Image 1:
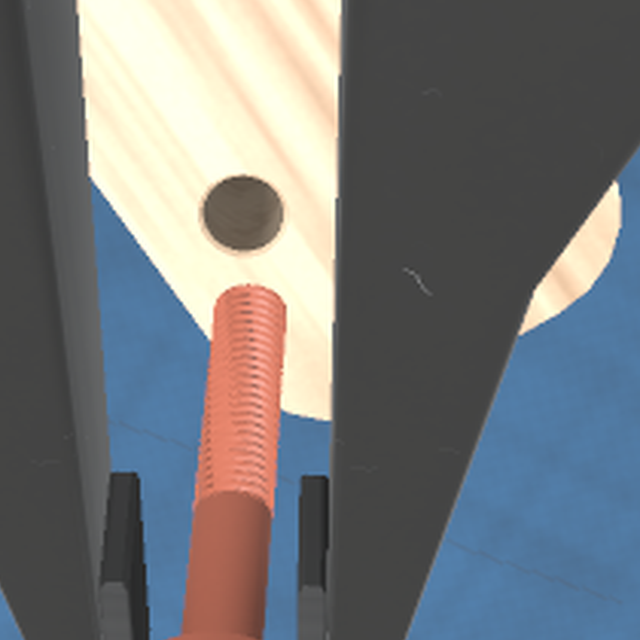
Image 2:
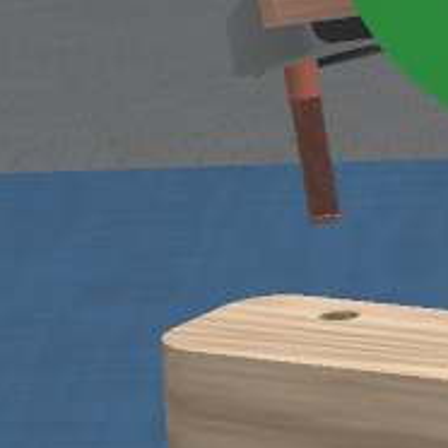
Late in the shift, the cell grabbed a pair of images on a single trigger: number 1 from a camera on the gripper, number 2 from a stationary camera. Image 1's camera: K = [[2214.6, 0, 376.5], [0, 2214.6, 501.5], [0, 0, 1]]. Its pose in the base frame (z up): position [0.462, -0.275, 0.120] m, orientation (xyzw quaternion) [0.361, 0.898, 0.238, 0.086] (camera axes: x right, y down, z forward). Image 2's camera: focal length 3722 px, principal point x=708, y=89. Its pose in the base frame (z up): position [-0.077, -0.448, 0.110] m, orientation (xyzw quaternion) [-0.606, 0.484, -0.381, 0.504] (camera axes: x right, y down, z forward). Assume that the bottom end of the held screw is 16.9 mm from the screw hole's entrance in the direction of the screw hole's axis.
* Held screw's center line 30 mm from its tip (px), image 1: x=224, y=607
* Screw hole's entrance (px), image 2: x=339, y=314
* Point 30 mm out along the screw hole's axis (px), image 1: x=228, y=367
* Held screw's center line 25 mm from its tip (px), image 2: x=302, y=80
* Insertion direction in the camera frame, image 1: [-0.02, -0.49, 0.87]
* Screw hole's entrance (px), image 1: x=243, y=215

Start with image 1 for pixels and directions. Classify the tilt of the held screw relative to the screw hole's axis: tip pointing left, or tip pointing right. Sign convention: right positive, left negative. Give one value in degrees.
0
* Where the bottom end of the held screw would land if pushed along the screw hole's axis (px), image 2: x=330, y=314

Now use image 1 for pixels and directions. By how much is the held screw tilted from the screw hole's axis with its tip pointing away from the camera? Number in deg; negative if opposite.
-21

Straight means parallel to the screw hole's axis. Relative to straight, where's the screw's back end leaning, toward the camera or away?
It's leaning away from the camera.
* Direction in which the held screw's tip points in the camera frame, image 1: [0.03, -0.77, 0.64]
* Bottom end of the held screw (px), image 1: x=250, y=308

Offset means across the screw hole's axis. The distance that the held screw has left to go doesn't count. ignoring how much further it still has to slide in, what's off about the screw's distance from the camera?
it's too far
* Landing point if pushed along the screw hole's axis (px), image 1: x=257, y=227
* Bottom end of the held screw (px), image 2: x=325, y=220

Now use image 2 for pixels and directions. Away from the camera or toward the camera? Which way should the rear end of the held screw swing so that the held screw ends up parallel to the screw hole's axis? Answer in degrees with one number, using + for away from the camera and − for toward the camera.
-20

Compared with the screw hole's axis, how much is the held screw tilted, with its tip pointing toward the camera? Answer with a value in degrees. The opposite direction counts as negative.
20
